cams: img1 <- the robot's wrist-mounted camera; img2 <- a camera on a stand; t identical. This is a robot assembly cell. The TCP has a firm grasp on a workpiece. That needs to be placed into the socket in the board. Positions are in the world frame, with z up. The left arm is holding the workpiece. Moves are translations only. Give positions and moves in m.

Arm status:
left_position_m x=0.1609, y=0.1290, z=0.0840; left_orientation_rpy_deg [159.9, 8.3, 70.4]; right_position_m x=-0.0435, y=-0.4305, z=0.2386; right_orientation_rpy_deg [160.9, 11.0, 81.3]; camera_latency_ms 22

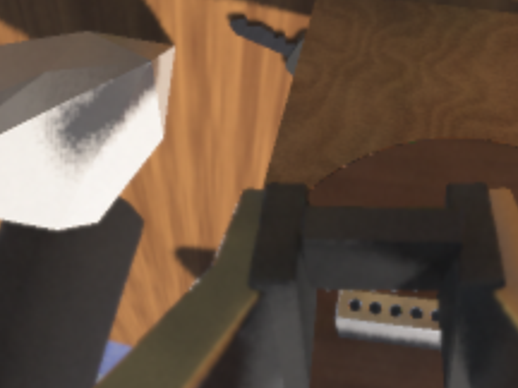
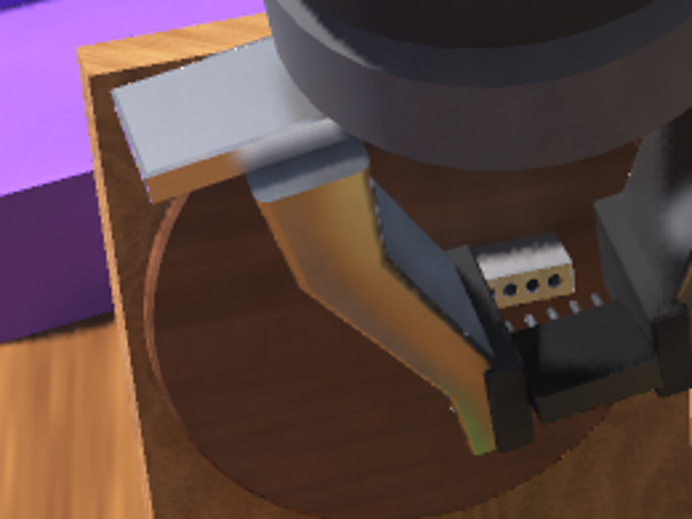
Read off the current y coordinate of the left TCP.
0.1290 m
